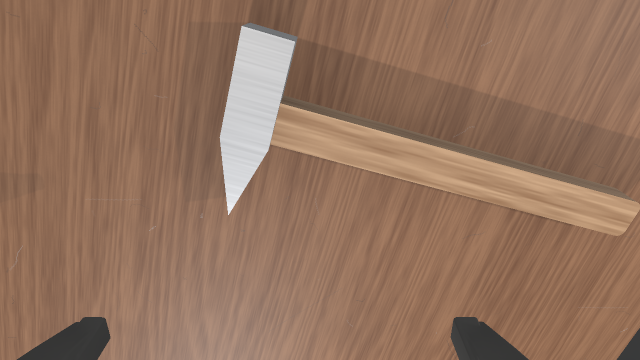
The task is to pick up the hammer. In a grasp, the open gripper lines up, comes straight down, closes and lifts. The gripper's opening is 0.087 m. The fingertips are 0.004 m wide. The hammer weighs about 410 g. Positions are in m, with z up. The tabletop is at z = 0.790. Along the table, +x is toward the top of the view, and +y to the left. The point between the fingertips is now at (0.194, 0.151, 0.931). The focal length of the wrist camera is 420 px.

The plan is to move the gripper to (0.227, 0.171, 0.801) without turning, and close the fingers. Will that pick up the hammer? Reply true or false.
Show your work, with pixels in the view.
Open fingertips: (175, 90) and (347, 90)
Their height above the table: 0.011 m
Way in: clear.
The fingers overlap it by 0.014 m from their tips.
Width at the pads: 0.027 m
Once gripped, the pads press on it about 15° from head-on.
Weight: about 410 g
Center of mass: (281, 116), 0.017 m horizontally from the middle of where it's gripped
The pads can hold that.
Answer: true

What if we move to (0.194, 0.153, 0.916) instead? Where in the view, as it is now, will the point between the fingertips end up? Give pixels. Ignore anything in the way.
(278, 288)

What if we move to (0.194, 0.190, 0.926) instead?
(138, 312)

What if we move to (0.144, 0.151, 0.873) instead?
(296, 318)

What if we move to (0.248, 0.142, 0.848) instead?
(318, 60)
